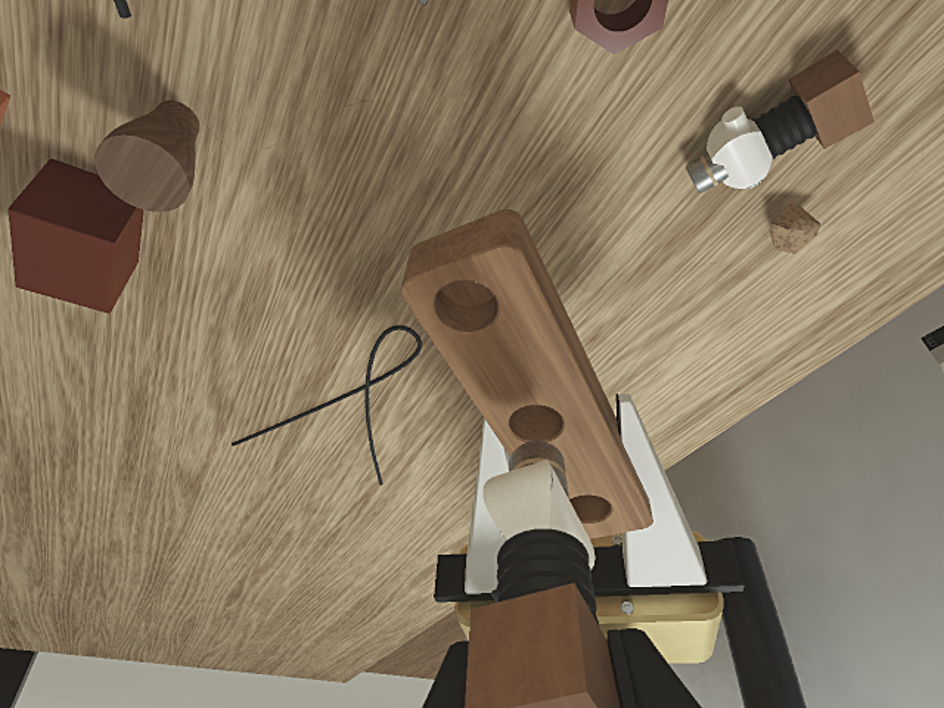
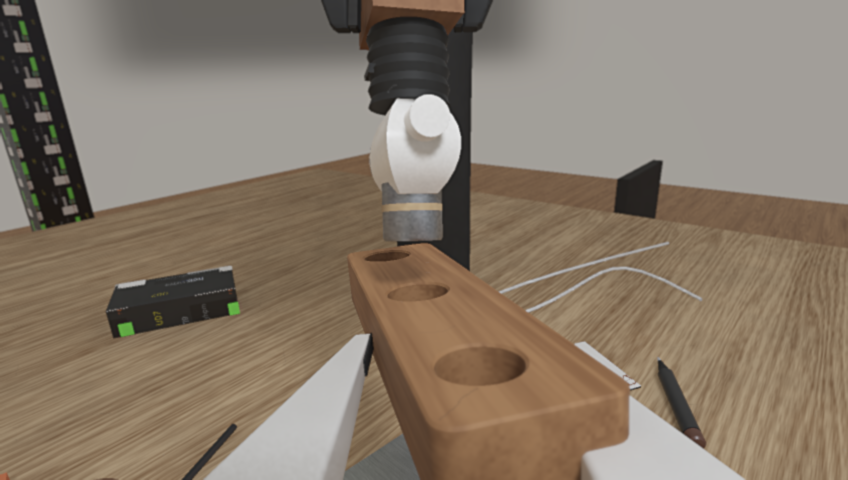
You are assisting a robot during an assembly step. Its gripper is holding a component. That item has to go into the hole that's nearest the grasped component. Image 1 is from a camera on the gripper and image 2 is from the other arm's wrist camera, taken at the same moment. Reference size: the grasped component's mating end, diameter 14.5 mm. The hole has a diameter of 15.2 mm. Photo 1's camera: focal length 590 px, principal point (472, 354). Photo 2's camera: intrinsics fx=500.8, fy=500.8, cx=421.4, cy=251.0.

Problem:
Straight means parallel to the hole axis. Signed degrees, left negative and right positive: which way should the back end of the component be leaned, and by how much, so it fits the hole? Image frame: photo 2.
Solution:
-3°

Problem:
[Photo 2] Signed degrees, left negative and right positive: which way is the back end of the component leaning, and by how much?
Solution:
+3°

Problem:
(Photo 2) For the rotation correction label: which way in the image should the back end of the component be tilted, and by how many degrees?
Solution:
Left, 3°

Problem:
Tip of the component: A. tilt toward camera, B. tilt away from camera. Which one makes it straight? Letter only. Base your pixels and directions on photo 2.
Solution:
B

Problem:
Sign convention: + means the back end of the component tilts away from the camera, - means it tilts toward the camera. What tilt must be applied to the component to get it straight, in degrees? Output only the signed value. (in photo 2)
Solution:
-10

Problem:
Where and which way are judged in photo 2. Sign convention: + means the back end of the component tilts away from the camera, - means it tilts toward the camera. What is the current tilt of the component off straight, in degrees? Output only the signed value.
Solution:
+10
